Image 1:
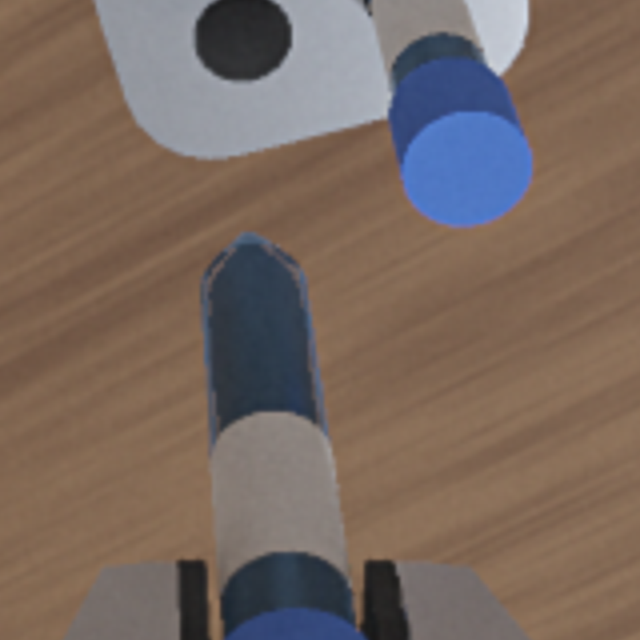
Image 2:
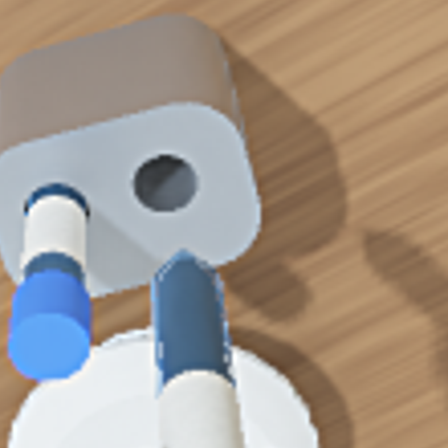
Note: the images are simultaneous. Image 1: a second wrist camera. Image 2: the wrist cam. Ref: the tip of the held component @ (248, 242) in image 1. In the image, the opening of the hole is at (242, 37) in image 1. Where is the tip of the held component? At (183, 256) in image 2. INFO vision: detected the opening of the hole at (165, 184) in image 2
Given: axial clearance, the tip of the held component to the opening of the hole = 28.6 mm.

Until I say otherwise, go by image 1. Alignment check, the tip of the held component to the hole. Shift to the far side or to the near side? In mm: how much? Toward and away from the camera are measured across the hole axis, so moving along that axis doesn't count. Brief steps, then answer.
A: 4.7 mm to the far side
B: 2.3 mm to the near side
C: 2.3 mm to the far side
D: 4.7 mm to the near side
Image 1: tip at (248, 242), hole at (242, 37)
Image 2: tip at (183, 256), hole at (165, 184)
Let g be the gap along the axis, d the offset away from image 1's camera, and s the offset to the right in image 1
s ≈ -1.5 mm
In image 1 it looks 16.3 mm out along the axis: 0.42 g + 0.91 d + 0.01 s = 16.3
In image 2 it looks 8.9 mm out along the axis: 0.46 g - 0.89 d + 0.02 s = 8.9
Solving: g = 28.6 mm, d = 4.7 mm
Answer: D
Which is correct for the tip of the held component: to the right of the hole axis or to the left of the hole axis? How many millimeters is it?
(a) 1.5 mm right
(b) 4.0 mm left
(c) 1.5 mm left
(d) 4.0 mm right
c
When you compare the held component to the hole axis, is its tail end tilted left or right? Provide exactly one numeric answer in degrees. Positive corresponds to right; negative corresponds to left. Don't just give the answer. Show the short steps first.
Tip at (248, 242)
30 mm back along its center line: (271, 462)
If it were straight, that would be at (271, 462)
The difference has a component of 0.0 px left
At about 14.85 px/mm, that's 0.0 / 14.85 = 0.0 mm
Its tail end leans asin(0.0 / 30) = 0° that way
Answer: 0
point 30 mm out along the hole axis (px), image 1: (262, 195)
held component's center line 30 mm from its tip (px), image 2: (198, 405)
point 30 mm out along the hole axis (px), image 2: (175, 298)
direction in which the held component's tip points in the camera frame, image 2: [0.00, -0.45, 0.90]
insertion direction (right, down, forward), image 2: [0.00, -0.45, 0.90]
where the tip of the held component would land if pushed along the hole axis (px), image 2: (172, 151)
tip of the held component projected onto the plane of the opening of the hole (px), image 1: (232, 87)
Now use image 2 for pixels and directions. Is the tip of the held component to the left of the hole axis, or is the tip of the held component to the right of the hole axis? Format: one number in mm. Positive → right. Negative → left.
+1.4
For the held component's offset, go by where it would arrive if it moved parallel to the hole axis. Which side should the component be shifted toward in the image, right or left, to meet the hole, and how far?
Left, 1.4 mm
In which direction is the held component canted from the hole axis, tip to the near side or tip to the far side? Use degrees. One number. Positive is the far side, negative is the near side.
0
